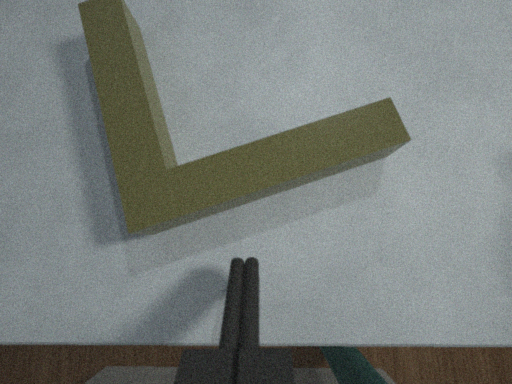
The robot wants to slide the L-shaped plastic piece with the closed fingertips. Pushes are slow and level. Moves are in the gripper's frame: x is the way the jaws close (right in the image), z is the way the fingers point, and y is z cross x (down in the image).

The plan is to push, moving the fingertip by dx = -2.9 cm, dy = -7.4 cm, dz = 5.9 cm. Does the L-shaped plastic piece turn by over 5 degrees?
No

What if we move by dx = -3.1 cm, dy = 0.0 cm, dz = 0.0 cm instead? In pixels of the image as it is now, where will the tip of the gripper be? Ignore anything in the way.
(187, 269)

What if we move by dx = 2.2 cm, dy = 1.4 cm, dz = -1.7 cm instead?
(289, 313)
